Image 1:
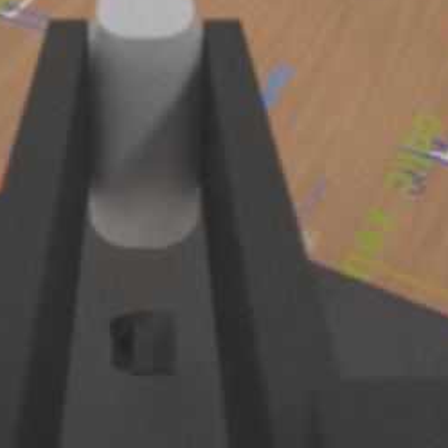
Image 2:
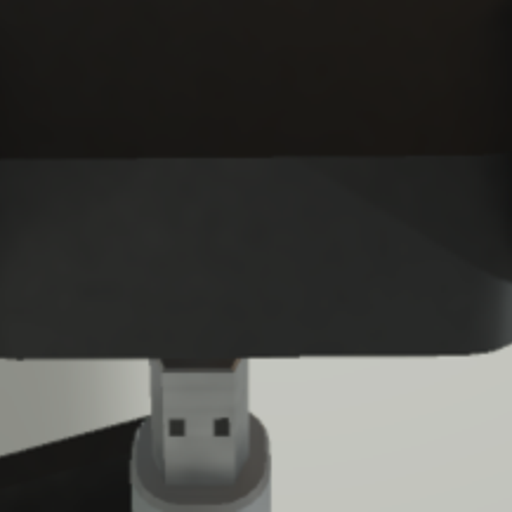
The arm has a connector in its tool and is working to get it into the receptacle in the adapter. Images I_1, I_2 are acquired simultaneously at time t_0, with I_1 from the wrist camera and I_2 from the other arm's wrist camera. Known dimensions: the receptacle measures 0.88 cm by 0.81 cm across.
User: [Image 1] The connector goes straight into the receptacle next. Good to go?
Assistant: Yes. It's lined up and straight, so slide it straight in.
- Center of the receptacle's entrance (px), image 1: [142, 342]
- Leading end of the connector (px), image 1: [143, 280]
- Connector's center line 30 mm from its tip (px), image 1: [145, 79]
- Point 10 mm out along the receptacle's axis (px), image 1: [142, 287]
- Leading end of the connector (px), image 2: [198, 335]
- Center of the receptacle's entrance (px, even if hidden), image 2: [198, 217]
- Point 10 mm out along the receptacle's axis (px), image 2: [200, 321]
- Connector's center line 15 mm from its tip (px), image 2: [201, 477]
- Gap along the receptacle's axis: 11.6 mm
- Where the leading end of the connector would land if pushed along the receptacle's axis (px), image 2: [196, 215]
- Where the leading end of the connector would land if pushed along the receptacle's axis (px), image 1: [143, 343]
